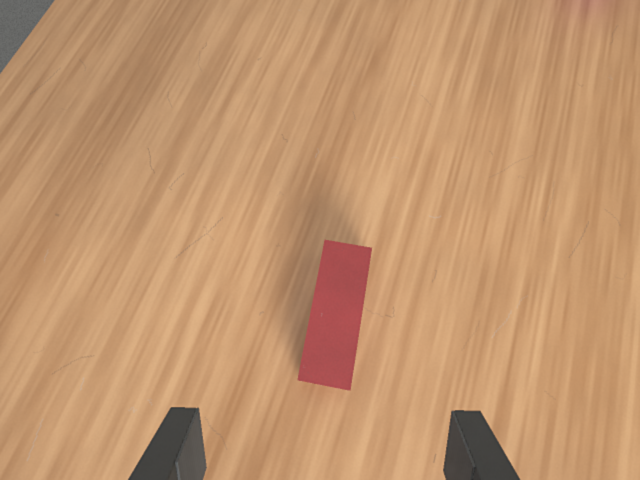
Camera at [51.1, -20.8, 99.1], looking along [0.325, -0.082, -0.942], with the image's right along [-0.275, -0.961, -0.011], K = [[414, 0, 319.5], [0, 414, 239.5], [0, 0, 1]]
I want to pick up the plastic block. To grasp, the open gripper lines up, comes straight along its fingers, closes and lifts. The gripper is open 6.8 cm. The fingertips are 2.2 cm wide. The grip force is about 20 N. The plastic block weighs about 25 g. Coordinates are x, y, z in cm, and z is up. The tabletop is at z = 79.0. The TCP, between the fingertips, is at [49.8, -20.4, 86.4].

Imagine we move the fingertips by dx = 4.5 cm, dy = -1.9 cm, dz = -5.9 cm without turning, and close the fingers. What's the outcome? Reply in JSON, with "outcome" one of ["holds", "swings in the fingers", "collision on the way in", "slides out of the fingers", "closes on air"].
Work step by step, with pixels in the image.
Open fingertips: [262, 305] and [412, 306]
Their height above the table: 1.5 cm
Way in: clear.
The fingers overlap it by 1.6 cm from their tips.
Width at the pads: 2.6 cm
Once gripped, the pads press on it head-on.
Weight: about 25 g
Center of mass: [336, 314]
The pads can hold that.
Answer: {"outcome": "holds"}
